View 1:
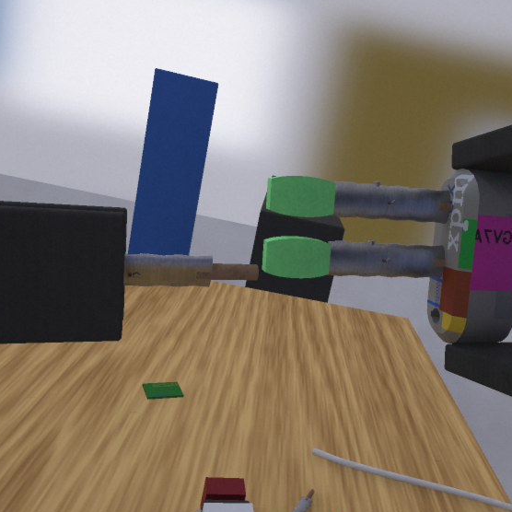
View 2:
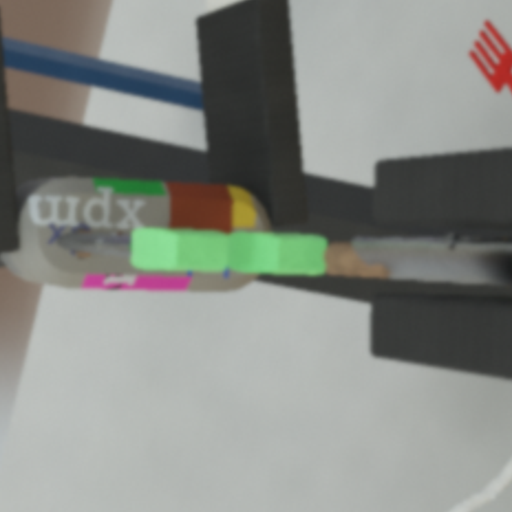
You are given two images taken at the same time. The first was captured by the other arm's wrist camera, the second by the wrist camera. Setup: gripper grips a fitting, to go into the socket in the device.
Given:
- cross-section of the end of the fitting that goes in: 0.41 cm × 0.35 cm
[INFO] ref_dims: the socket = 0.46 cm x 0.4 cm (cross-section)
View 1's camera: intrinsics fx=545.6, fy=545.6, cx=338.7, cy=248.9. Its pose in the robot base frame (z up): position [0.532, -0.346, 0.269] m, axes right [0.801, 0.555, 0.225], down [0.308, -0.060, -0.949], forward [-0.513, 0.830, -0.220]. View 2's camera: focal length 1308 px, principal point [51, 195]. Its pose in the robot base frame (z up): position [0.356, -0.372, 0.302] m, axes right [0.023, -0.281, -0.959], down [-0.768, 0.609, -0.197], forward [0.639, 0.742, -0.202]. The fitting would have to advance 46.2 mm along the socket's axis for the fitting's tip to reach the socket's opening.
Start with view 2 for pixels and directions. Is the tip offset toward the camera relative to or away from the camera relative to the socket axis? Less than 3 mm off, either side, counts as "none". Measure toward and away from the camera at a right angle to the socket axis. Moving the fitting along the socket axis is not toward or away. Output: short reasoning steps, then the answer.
View 2: tip at [335, 256], socket at [242, 247]
View 1: tip at [257, 272], socket at [435, 315]
Let g be the gap along the axis, d the offset away from view 2's camera, and s the offset downward in view 2
s ≈ 0.3 mm
In view 2 it looks 11.5 mm out along the axis: 0.44 g + 0.9 d = 11.5
In view 1 it looks 39.0 mm out along the axis: 0.87 g + 0.14 d + 0.47 s = 39.0
Solving: g = 46.2 mm, d = -9.8 mm
Answer: Toward
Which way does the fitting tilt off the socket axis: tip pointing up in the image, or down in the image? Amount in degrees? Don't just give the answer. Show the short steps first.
Tip at [335, 256]
30 mm back along its center line: [484, 261]
If it were straight, that would be at [483, 267]
The difference has a component of 5.6 px up in the image
At about 9.59 px/mm, that's 5.6 / 9.59 = 0.6 mm
Its tail end leans asin(0.6 / 30) = 1° that way, so its tip points down in the image
Answer: Down, 1 degree
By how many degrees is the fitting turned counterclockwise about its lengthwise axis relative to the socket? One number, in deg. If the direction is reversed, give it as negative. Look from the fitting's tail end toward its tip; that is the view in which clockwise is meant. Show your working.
Across its tip, its midline runs from [327, 270] to [342, 242]
Matched to the socket, that would run from [334, 272] to [335, 240]
So it's rolled about 29° clockwise
Answer: -29
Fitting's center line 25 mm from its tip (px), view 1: [137, 270]
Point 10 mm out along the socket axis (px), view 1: [399, 315]
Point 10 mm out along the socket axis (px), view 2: [271, 249]
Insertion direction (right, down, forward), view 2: [-0.31, 0.01, 0.95]
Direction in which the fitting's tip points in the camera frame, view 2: [-0.31, 0.03, 0.95]
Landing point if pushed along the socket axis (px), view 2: [185, 245]
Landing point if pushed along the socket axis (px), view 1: [439, 276]
